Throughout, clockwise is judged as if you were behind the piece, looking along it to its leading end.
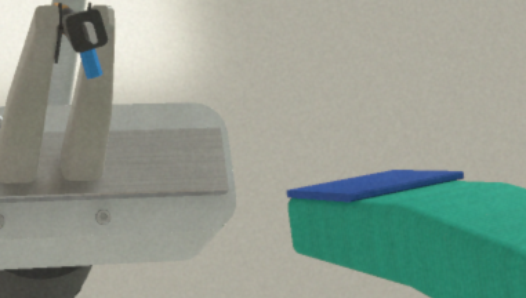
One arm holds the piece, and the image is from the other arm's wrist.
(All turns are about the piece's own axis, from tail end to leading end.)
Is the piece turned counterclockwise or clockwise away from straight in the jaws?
clockwise
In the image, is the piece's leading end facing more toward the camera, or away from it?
toward
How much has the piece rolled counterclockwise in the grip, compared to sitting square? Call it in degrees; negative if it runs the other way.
-17
